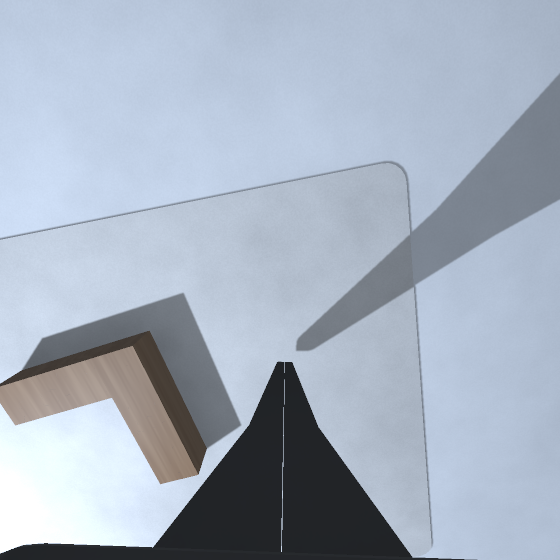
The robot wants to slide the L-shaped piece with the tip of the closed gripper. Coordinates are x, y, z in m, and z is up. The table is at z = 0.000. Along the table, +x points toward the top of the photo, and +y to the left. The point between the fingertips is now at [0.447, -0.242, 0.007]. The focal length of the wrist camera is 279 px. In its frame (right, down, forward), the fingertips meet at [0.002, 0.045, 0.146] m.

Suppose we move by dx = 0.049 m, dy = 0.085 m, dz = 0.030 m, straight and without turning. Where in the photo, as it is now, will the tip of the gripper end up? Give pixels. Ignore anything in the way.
[62, 291]

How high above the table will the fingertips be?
0.037 m

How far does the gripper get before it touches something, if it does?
All the way

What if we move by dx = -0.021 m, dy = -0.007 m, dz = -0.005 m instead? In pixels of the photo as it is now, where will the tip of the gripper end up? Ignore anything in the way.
[296, 394]

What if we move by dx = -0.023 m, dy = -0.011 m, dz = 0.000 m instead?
[304, 404]
